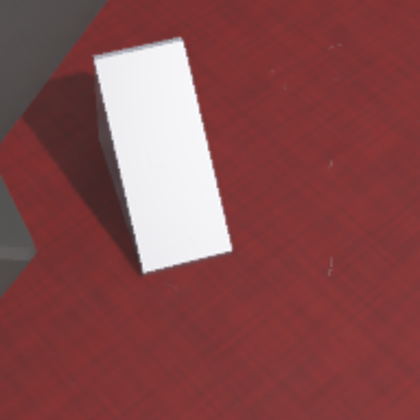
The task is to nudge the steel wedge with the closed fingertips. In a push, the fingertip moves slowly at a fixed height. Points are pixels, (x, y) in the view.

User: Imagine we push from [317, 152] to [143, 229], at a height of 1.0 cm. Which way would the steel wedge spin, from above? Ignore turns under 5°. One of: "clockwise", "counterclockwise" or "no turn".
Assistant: clockwise
